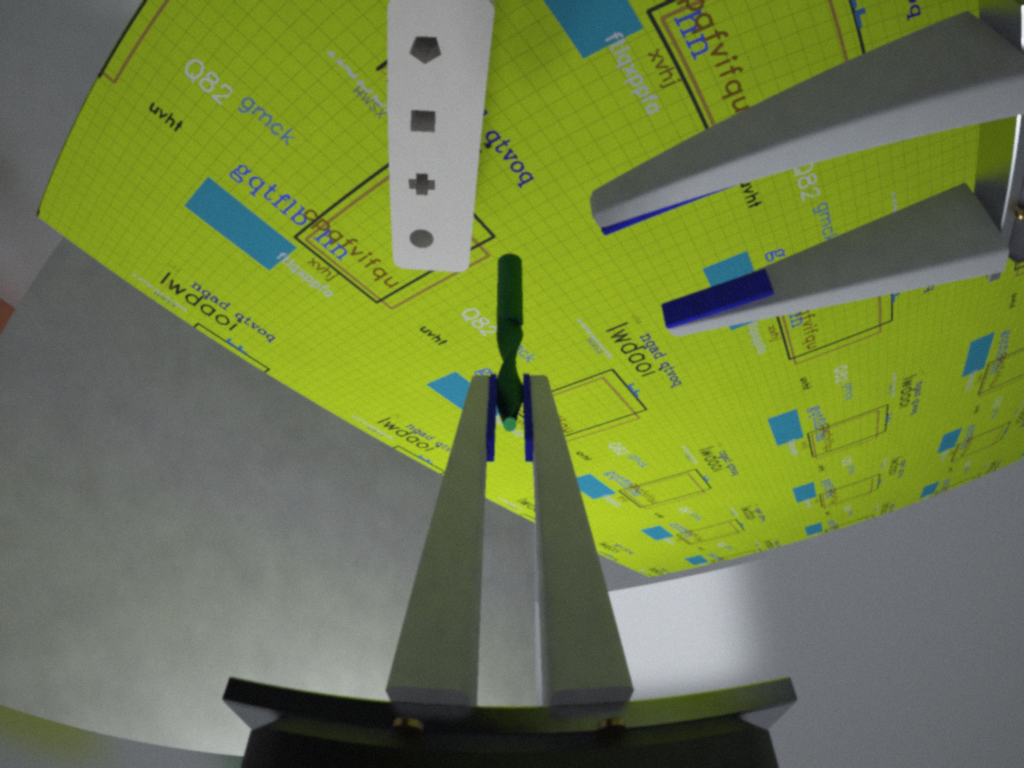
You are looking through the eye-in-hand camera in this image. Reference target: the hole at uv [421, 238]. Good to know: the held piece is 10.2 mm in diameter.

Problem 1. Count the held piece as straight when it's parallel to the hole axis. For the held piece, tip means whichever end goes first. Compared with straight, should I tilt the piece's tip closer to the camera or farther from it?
Farther from the camera.
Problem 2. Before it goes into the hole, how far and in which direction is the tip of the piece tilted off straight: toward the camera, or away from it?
2° toward the camera
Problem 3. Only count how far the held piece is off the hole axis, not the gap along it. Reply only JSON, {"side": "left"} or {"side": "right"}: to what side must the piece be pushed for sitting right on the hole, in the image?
{"side": "left"}
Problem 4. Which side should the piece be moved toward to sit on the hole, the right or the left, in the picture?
left
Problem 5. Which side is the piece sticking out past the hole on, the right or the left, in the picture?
right
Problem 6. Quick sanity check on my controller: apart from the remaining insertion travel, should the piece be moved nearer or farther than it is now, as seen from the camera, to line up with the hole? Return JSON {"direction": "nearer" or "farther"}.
{"direction": "farther"}
